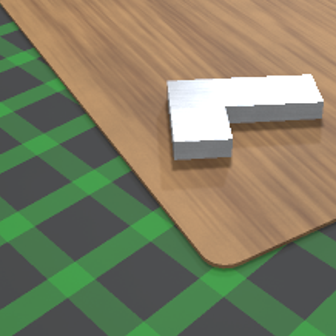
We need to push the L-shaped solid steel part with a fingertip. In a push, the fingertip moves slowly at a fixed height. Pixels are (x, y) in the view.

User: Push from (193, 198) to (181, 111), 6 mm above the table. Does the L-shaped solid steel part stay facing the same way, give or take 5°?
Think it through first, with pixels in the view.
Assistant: In the view, it goes mostly up.
The center of mass is at (232, 107).
The push's line passes left of the center of mass.
Pushing up, left of the center of mass, turns it clockwise.
Answer: No.
